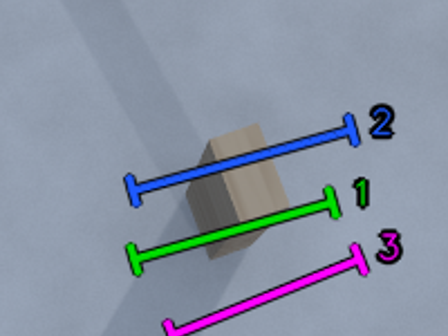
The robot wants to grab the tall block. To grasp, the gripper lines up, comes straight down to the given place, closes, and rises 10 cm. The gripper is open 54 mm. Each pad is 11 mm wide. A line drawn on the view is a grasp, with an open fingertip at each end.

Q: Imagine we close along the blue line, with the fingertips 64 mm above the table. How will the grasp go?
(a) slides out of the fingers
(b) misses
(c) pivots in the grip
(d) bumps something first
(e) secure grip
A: e
